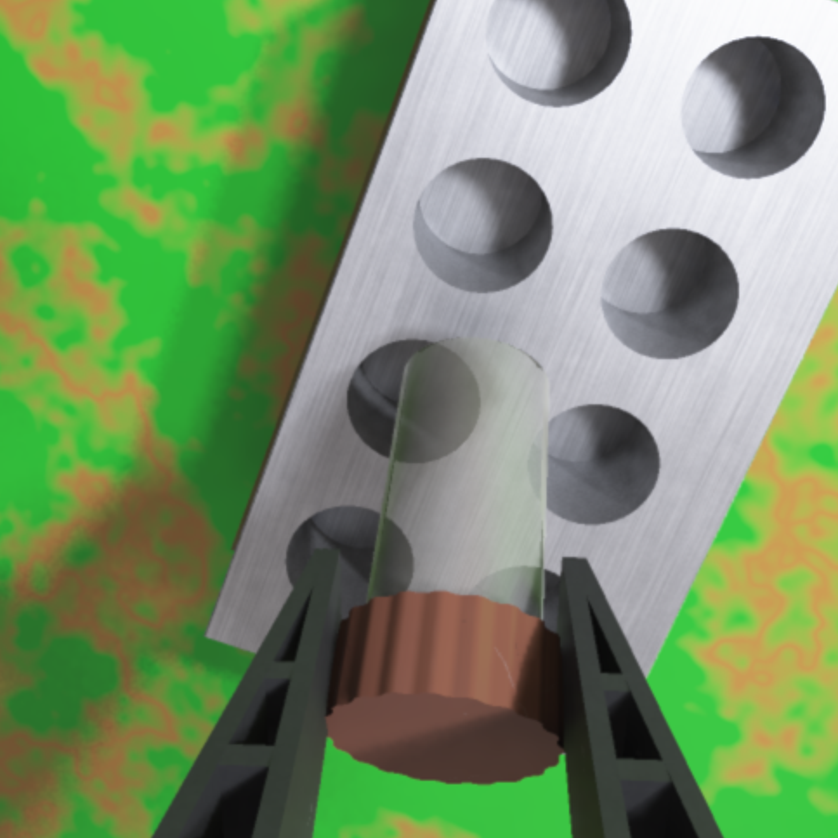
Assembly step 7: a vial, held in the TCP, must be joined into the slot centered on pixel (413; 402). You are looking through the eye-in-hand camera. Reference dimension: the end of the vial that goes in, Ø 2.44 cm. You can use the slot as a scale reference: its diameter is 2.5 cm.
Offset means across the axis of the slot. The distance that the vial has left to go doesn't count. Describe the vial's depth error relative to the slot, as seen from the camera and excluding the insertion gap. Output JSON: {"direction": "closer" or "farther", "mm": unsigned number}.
{"direction": "closer", "mm": 12.3}
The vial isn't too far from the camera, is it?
No, it isn't.
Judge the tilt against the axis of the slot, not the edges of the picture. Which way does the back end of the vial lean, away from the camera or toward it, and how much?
Away from the camera, 29.5 degrees.
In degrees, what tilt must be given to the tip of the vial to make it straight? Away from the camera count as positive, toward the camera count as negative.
+29.5°
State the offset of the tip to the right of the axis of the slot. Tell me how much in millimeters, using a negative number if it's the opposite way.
10.9
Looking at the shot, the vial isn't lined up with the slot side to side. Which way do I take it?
Left
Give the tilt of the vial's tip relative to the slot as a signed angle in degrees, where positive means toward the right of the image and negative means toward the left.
+3.8°
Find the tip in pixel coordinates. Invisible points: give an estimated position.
[476, 379]
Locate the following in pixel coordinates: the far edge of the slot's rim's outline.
[411, 463]
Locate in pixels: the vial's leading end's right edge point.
[541, 386]
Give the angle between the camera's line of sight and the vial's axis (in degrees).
53.0°
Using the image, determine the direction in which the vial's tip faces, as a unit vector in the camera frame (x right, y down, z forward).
[0.10, -0.67, 0.73]
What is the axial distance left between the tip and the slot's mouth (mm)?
16.6 mm
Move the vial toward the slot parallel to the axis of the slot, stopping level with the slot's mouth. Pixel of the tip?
[474, 342]
